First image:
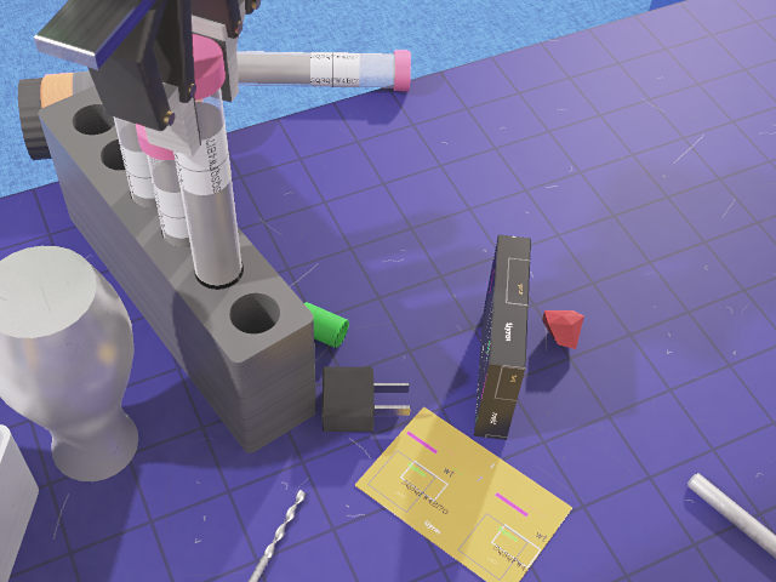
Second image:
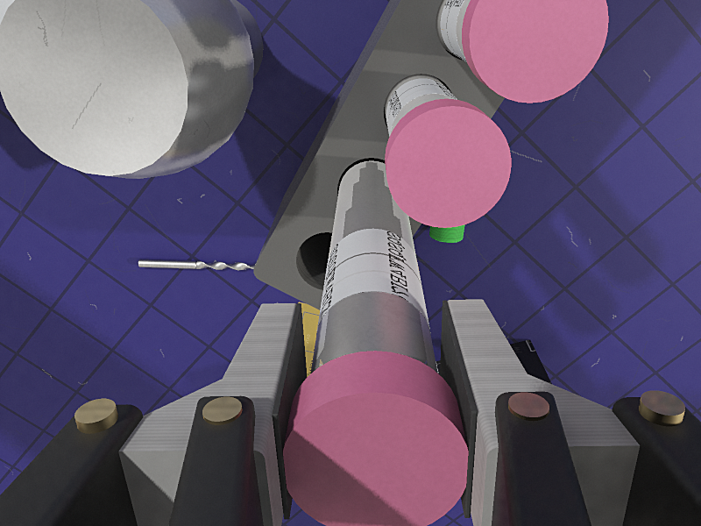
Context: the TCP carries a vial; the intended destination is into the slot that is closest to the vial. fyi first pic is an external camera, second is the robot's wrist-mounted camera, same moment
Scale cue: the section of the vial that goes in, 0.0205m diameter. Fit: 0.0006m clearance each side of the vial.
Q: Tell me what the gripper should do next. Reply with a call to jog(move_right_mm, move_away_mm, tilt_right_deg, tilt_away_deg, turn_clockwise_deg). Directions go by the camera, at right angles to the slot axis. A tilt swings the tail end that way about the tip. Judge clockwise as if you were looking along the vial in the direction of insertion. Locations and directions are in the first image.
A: jog(0.1, -0.1, 0, 0, 0)
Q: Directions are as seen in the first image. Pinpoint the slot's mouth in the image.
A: x=219, y=270
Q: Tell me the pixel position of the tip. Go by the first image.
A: x=218, y=268
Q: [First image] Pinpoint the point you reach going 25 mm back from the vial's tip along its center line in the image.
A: x=213, y=231
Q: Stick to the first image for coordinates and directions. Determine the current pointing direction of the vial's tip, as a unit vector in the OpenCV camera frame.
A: [-0.04, 0.60, 0.80]
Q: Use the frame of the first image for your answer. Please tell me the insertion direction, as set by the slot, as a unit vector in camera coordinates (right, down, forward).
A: [-0.04, 0.60, 0.80]
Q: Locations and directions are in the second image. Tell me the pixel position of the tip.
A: x=371, y=191
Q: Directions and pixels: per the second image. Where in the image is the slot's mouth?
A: x=371, y=191
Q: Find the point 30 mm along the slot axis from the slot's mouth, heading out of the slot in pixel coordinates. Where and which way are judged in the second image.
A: x=372, y=223
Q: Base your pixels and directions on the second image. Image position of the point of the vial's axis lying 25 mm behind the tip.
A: x=371, y=218
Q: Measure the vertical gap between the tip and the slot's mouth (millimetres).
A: 1.2
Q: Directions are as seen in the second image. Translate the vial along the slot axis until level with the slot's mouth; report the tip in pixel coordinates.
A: x=371, y=190
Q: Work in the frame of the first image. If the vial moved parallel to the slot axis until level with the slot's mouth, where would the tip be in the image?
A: x=218, y=269
